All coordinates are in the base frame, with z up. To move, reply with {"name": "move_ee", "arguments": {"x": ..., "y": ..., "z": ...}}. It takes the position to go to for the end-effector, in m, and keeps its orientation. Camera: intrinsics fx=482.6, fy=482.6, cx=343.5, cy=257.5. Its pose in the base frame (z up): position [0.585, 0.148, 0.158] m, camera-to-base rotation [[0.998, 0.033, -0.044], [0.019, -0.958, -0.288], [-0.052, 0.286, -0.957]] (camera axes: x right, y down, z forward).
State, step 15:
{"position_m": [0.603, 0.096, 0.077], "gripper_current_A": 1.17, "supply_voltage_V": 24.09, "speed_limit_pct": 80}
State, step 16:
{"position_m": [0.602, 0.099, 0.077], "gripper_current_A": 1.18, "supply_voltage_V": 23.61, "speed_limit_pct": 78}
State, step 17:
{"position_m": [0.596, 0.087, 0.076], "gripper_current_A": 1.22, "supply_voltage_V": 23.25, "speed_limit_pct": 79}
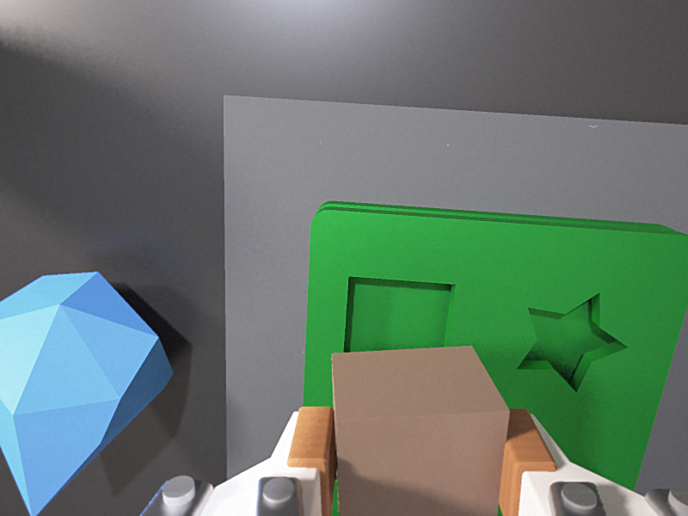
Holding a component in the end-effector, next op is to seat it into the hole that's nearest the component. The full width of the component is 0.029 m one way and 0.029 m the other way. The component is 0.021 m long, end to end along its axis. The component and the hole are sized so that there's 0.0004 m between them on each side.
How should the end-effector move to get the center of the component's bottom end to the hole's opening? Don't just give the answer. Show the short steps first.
Now at [0.596, 0.087, 0.076]
Move by [0.001, 0.002, -0.036]
x: 0.596 + 0.001 = 0.597
y: 0.087 + 0.002 = 0.089
z: 0.076 - 0.036 = 0.040
Answer: {"name": "move_ee", "arguments": {"x": 0.597, "y": 0.089, "z": 0.040}}

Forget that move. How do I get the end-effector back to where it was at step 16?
{"name": "move_ee", "arguments": {"x": 0.602, "y": 0.099, "z": 0.077}}

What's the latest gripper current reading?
1.22 A

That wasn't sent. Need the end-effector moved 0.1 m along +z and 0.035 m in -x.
{"name": "move_ee", "arguments": {"x": 0.561, "y": 0.087, "z": 0.176}}
